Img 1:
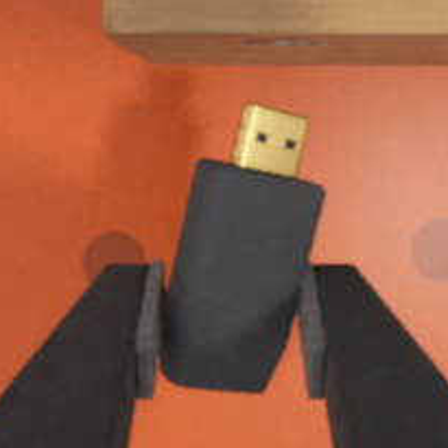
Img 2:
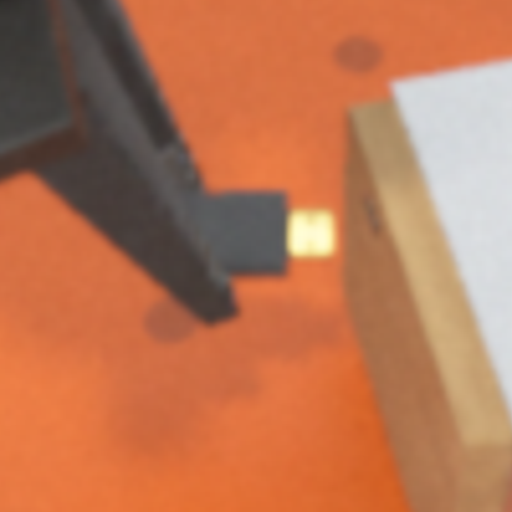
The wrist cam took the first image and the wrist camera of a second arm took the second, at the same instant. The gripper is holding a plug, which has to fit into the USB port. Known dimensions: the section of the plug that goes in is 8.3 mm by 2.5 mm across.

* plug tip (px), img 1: [278, 110]
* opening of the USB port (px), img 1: [281, 41]
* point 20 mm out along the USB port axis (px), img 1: [280, 229]
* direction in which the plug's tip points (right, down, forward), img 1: [0.23, -0.96, -0.15]
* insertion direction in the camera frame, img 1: [0.00, -0.99, -0.16]
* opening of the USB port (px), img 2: [372, 214]
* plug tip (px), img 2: [330, 234]
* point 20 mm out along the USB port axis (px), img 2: [256, 238]
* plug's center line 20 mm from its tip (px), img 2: [213, 235]
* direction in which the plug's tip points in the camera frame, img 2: [1.00, -0.01, 0.04]
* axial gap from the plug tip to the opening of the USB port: 7.1 mm
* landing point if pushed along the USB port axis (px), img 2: [371, 226]
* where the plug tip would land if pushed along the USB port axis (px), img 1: [278, 44]
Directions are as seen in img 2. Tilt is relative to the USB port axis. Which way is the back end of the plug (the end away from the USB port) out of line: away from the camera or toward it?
Away from the camera
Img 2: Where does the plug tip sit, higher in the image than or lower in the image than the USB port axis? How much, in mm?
lower, 1.9 mm
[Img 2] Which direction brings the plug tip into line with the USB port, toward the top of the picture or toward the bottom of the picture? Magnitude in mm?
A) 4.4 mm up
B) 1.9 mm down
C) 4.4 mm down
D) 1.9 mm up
D
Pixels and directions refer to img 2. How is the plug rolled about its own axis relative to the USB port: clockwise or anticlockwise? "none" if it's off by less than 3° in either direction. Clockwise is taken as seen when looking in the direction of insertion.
clockwise
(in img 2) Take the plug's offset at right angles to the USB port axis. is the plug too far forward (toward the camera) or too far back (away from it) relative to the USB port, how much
too far back, 2.9 mm
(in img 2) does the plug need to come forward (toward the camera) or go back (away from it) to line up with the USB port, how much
forward, 2.9 mm
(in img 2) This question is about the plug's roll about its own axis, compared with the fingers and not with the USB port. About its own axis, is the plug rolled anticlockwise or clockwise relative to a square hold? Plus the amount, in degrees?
clockwise, 24°
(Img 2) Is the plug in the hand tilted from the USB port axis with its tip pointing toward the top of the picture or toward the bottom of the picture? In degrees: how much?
down, 11°
